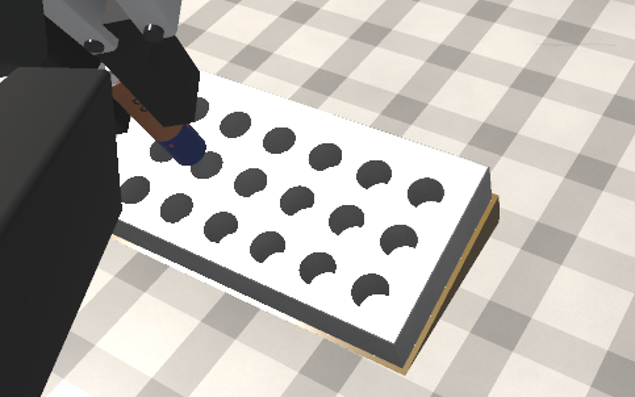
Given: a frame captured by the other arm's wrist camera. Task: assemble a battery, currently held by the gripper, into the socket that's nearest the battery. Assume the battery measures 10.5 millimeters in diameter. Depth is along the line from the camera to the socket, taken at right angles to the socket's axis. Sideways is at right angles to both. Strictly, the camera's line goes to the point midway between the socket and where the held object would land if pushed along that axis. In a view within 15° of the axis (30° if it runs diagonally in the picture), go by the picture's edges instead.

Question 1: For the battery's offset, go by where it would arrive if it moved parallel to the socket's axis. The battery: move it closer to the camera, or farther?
Closer
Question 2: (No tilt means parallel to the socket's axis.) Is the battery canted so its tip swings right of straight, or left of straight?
Right
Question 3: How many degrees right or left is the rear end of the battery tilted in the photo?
9° left.
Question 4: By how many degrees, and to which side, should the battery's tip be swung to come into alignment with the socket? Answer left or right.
9 degrees, left
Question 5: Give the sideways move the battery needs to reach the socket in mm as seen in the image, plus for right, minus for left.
-3.9 mm
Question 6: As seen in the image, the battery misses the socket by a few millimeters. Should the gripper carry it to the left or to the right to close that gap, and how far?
To the left, 3.9 mm
